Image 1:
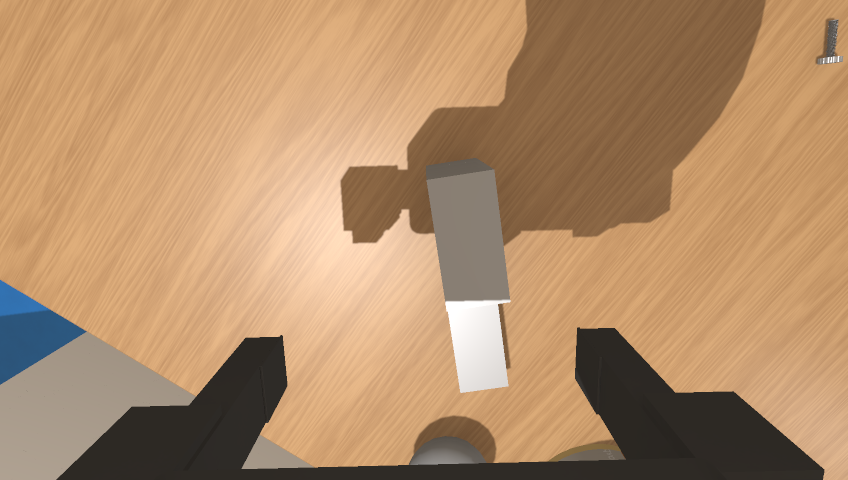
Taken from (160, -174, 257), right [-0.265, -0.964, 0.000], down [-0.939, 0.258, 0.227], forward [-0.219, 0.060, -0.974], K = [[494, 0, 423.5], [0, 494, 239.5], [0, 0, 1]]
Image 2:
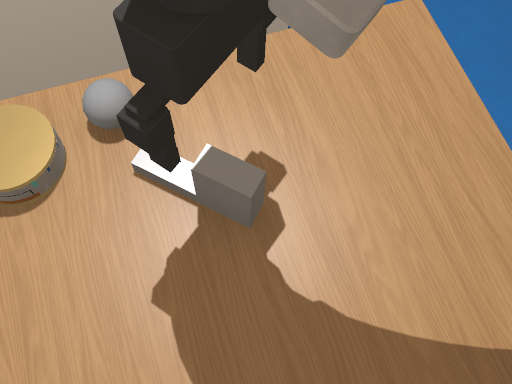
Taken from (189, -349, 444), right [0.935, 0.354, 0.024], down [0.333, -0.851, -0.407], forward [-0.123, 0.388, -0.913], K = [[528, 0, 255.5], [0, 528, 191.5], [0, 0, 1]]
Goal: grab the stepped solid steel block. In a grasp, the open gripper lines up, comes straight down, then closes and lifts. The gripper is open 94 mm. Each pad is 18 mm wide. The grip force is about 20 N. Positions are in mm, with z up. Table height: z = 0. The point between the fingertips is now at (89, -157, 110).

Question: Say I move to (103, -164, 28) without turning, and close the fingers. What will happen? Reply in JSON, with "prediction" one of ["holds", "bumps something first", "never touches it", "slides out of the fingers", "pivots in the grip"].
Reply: {"prediction": "holds"}

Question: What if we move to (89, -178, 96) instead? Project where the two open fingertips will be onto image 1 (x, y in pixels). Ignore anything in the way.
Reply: (353, 327) and (622, 319)

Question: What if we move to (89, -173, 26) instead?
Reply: (362, 272) and (555, 267)

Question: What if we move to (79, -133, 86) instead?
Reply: (250, 370) and (499, 363)

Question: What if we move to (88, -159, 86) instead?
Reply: (308, 332) and (561, 326)

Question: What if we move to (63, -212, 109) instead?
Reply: (470, 388) and (755, 381)

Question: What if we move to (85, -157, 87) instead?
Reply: (305, 341) and (558, 334)

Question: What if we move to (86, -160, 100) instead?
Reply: (303, 353) and (576, 346)

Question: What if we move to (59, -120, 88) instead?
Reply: (235, 425) and (479, 419)
